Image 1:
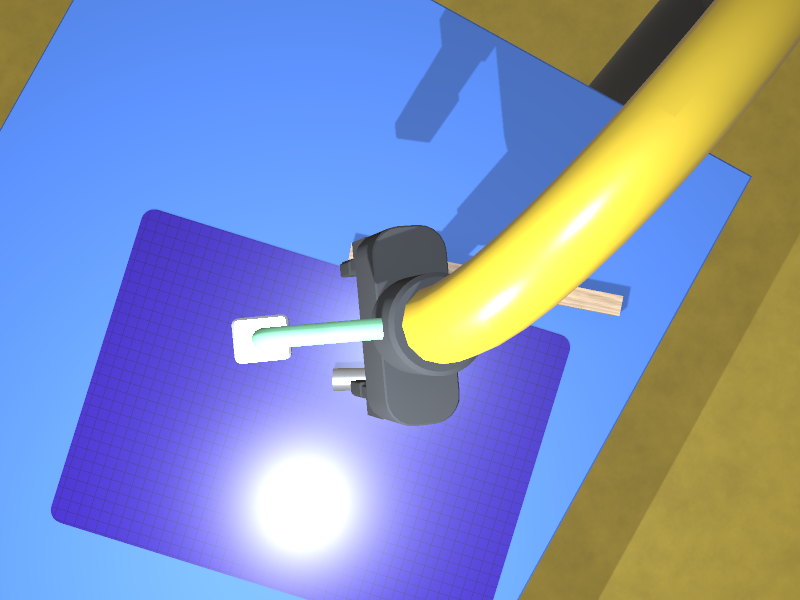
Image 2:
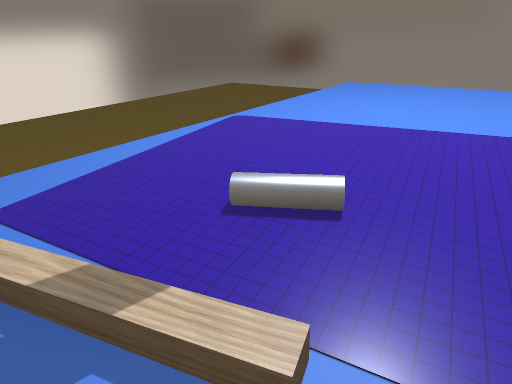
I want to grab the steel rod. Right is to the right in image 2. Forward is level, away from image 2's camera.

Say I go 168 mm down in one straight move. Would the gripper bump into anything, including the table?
Yes.
